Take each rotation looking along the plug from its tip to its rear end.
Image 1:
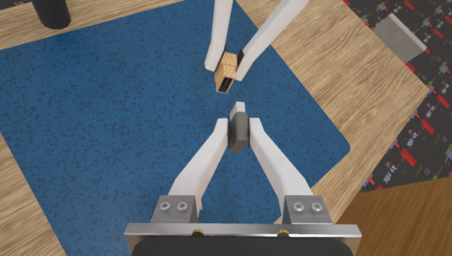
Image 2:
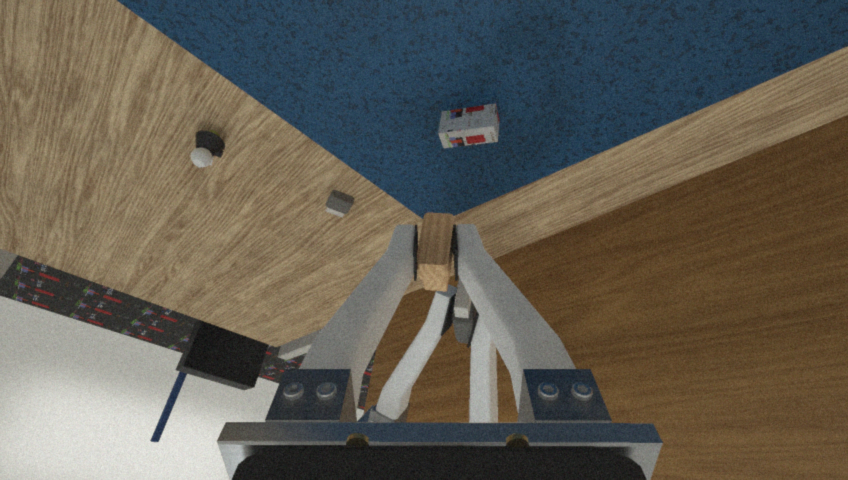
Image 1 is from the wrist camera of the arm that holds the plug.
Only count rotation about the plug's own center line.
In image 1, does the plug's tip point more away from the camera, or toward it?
away

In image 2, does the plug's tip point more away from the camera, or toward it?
toward

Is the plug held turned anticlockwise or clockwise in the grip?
anticlockwise

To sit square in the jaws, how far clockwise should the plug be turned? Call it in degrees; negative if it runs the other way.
+17.3
